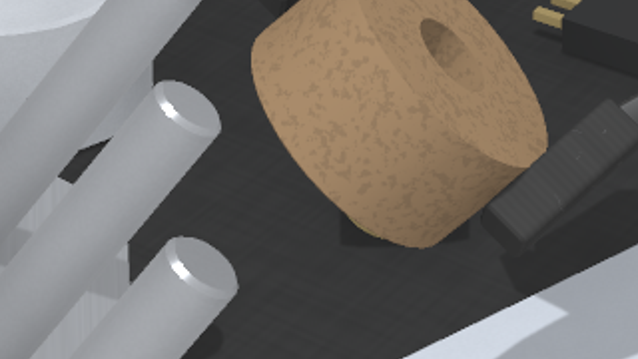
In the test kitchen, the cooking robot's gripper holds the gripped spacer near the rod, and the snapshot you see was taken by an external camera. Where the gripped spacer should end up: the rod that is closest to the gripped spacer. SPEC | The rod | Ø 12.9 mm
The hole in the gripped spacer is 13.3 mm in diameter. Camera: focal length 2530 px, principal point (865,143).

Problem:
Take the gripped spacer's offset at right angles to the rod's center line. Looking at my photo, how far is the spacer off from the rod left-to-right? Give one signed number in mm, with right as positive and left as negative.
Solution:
+4.2 mm

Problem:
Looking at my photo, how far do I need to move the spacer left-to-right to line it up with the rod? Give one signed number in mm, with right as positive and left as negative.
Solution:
-4.2 mm

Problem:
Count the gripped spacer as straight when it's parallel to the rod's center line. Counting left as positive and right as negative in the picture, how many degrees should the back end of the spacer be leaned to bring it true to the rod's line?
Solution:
9°

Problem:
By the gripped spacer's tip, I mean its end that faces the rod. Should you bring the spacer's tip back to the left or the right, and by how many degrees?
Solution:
The right, 9°

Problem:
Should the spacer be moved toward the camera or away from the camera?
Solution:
away from the camera

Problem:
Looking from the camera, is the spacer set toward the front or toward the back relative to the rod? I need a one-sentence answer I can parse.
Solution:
It is set toward the front.

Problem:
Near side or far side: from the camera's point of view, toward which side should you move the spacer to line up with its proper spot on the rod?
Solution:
Far side
